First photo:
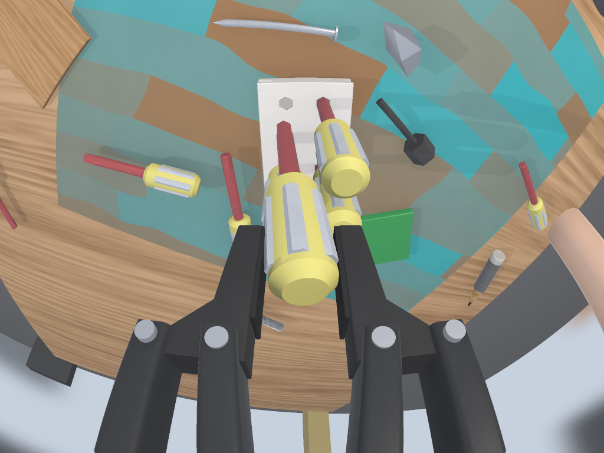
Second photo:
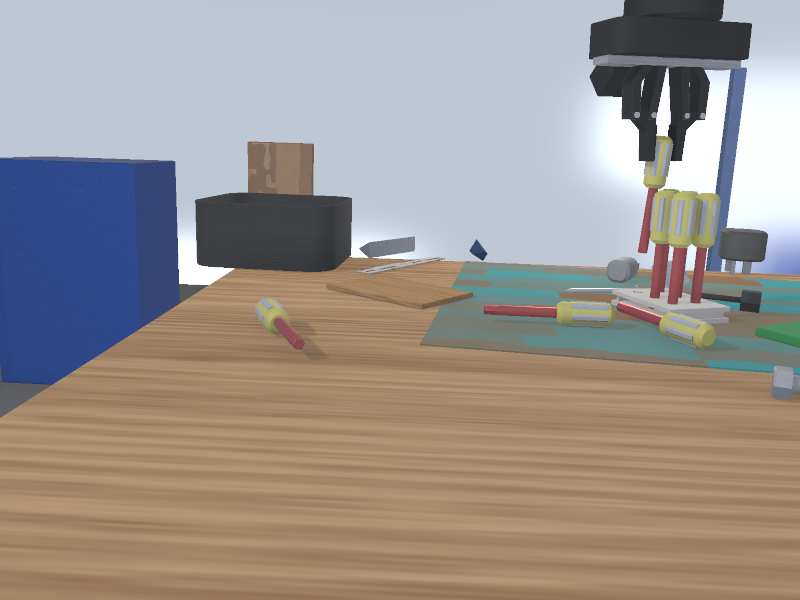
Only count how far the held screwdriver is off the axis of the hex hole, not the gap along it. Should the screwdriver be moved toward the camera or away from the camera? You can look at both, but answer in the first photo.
toward the camera
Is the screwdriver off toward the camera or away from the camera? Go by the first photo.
away from the camera
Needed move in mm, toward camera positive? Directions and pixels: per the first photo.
1.2 mm
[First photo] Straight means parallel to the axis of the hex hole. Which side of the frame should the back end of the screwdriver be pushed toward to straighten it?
Left
